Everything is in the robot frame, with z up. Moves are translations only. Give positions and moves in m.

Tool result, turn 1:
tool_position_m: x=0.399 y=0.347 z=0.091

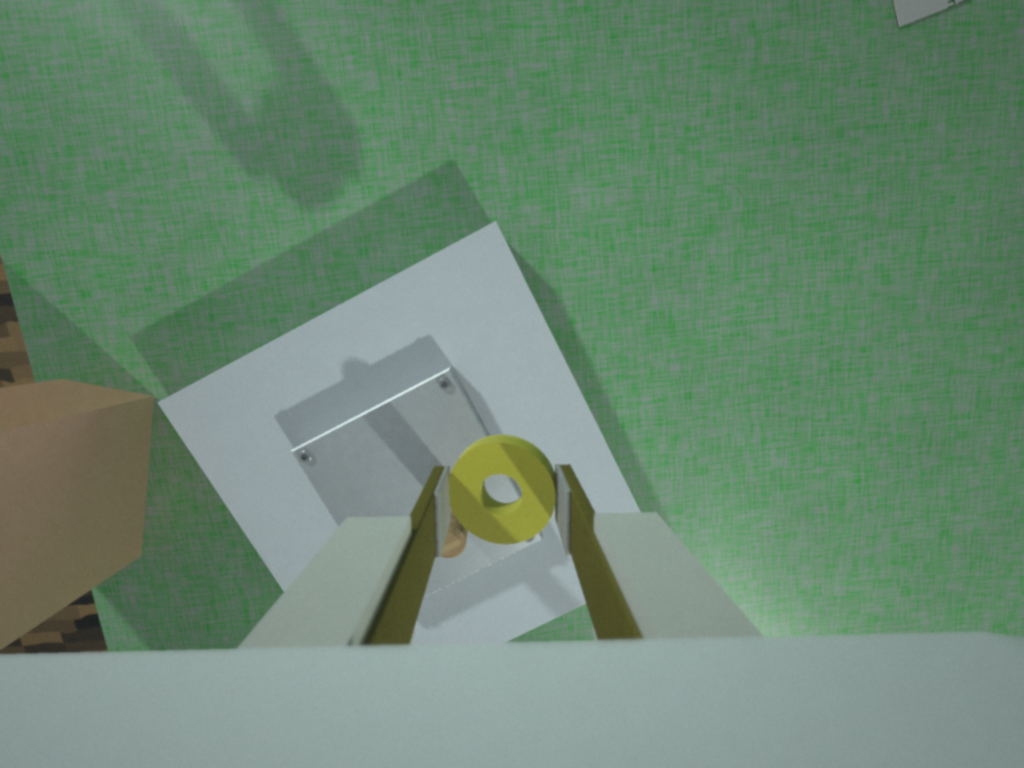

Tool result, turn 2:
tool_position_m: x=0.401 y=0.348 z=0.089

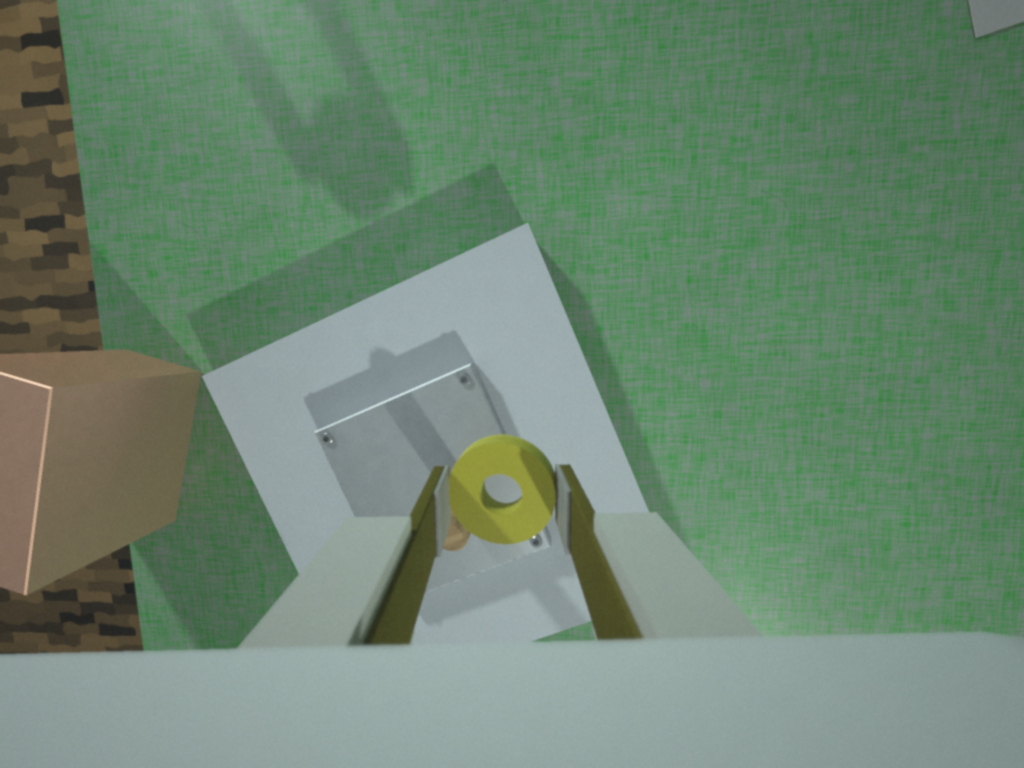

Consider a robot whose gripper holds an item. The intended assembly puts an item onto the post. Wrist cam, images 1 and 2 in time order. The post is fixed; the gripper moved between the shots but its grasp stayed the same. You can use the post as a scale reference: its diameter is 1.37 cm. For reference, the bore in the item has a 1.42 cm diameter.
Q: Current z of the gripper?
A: 0.089 m
